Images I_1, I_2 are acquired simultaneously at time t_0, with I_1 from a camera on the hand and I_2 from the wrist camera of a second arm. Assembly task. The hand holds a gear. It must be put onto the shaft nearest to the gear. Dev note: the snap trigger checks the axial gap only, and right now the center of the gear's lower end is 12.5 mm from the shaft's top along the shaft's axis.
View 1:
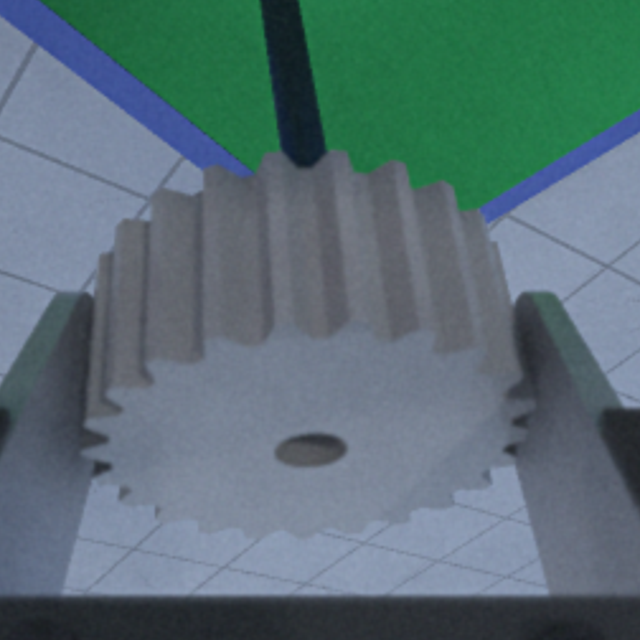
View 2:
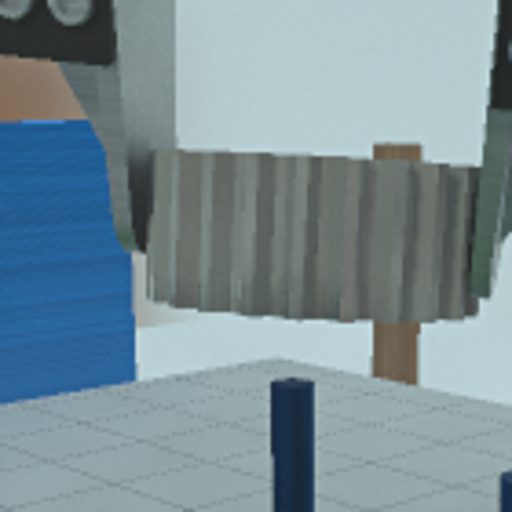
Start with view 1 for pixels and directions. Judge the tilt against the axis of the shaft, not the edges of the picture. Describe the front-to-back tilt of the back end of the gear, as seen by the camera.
Leaning away from the camera

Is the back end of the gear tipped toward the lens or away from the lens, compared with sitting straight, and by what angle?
Away from the lens, 4°

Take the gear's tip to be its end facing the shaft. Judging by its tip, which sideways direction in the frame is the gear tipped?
Right

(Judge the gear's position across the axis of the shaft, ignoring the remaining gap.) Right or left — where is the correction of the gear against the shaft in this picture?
Right

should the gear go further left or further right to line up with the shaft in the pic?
further right

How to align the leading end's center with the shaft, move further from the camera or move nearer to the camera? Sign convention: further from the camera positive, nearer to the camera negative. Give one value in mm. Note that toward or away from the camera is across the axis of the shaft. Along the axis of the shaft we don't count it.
3.1

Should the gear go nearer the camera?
No
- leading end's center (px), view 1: (299, 294)
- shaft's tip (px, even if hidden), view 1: (317, 235)
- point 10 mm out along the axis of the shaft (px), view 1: (326, 291)
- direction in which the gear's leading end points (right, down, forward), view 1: [-0.07, -0.81, 0.59]
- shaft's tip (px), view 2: (292, 382)
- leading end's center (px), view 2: (312, 305)
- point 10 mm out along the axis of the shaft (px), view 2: (291, 318)
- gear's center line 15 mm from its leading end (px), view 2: (317, 202)
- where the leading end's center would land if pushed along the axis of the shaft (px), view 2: (312, 387)
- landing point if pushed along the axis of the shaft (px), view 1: (289, 222)
